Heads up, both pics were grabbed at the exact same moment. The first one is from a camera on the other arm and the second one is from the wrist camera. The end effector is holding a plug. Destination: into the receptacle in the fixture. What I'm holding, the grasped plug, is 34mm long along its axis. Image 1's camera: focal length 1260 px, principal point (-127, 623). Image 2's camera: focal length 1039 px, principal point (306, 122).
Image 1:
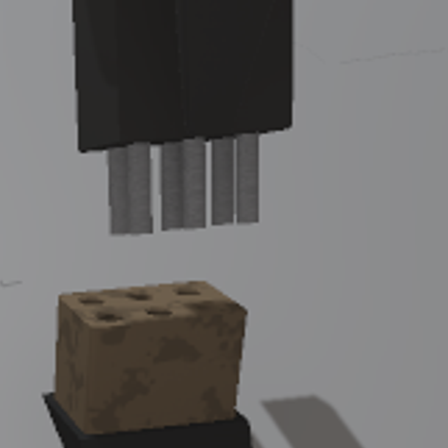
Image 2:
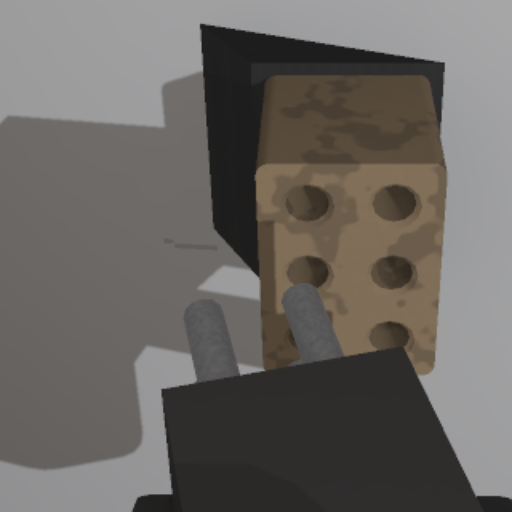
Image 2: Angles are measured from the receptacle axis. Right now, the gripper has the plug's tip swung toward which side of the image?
Left

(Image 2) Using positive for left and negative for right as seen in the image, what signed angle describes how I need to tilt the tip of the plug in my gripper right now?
-14.6°

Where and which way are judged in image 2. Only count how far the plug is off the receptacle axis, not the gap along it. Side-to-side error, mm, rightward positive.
-8.2 mm

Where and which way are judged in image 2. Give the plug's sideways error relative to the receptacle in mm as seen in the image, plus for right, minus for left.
-8.2 mm

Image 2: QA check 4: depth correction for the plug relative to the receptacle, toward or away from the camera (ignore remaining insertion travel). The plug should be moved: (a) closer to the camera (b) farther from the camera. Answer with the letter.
a
